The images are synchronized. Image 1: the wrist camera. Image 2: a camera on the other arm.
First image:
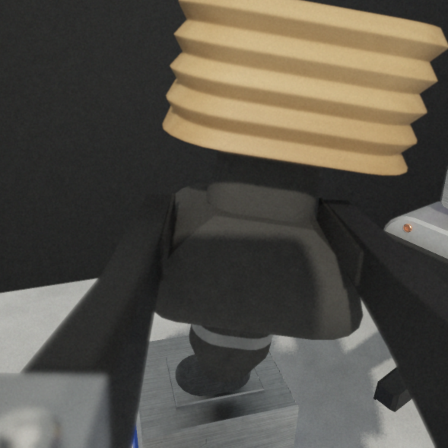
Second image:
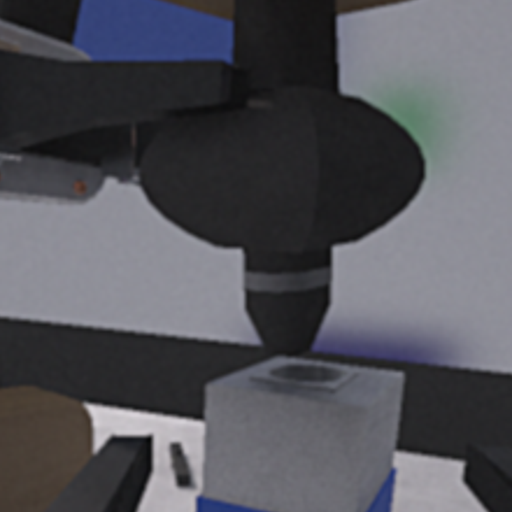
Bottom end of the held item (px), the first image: (222, 369)
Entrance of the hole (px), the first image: (213, 371)
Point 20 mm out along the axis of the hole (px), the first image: (215, 324)
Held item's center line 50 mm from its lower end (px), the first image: (251, 238)
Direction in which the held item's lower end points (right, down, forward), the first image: [-0.16, 0.93, 0.33]
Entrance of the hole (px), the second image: (308, 372)
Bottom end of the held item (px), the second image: (289, 350)
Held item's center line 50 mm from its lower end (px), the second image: (287, 149)
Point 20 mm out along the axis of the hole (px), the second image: (314, 297)
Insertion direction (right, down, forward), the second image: [-0.06, 0.97, 0.24]
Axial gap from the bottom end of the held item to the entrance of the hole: 5.6 mm
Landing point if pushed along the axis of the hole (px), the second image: (287, 370)
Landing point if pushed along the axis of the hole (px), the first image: (221, 382)
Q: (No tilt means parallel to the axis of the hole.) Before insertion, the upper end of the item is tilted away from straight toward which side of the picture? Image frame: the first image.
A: Right
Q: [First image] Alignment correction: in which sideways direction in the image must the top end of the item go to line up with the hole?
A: Left
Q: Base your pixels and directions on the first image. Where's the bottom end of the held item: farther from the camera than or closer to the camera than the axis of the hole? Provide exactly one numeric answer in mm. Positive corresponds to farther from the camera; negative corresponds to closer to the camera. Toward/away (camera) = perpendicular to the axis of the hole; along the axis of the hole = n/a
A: -4.7
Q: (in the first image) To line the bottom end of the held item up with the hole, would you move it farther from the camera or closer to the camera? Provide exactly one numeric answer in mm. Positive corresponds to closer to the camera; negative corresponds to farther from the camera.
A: -4.7
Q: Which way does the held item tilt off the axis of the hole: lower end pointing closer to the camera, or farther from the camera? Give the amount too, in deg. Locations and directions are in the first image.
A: 0 degrees
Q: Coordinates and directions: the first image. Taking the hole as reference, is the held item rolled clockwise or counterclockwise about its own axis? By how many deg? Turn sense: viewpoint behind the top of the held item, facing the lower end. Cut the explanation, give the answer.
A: Clockwise, 14 degrees
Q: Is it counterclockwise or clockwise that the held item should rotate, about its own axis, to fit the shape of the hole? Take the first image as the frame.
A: Counterclockwise
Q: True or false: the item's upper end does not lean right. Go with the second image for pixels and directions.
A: true
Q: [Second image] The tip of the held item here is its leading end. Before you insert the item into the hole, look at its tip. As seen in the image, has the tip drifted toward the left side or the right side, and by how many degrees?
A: The right side, 4 degrees
